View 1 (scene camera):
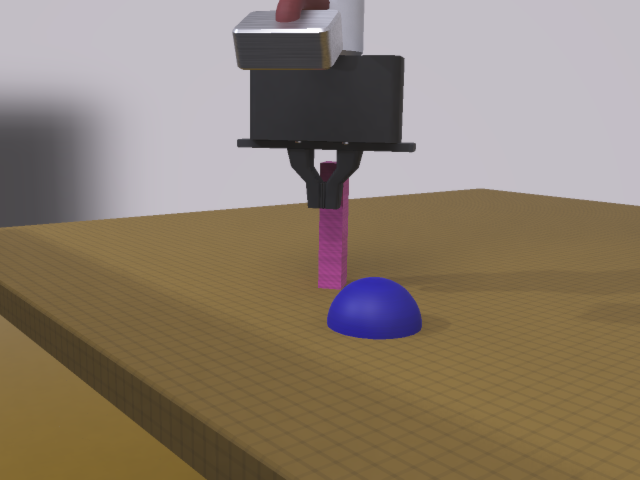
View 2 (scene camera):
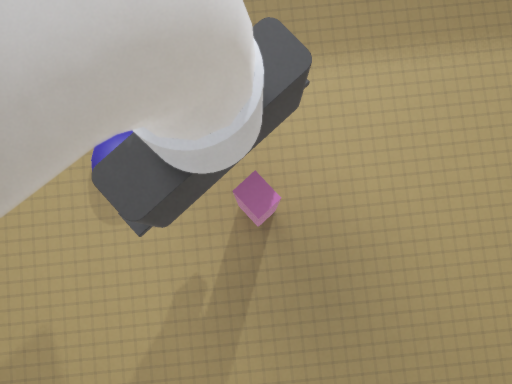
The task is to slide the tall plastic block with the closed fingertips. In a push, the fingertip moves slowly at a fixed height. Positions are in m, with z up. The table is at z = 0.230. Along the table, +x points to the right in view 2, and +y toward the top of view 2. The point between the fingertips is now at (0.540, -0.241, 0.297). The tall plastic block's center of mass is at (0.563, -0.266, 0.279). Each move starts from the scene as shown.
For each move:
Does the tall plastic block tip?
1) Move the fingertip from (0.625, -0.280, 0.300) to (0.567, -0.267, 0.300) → Yes.
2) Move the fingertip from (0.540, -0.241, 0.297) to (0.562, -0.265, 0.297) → Yes.
